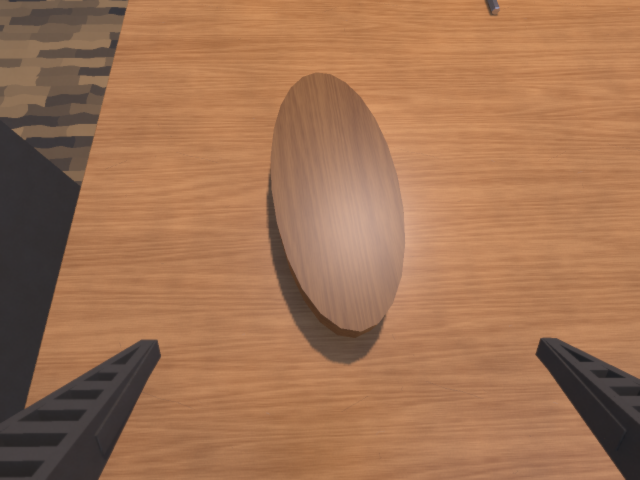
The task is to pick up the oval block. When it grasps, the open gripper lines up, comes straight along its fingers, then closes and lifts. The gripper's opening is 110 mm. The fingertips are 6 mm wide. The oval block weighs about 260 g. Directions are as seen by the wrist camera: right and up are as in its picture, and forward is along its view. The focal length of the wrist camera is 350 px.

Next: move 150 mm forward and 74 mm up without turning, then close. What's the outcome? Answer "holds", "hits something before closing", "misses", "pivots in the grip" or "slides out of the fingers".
holds

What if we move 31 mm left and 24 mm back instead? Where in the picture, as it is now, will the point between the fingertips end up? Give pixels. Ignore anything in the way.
(219, 378)

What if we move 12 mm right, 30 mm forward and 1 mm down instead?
(374, 325)
